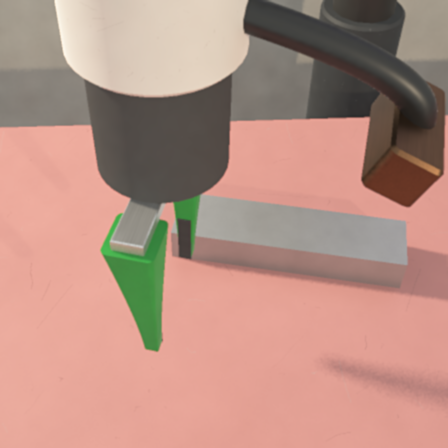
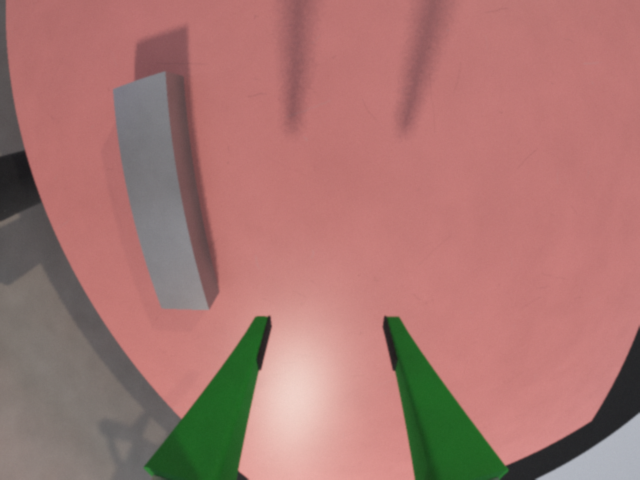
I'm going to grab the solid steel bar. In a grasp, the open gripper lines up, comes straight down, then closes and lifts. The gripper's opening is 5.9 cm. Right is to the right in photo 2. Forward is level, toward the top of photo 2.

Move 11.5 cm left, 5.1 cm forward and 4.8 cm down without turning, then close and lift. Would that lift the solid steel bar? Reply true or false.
true
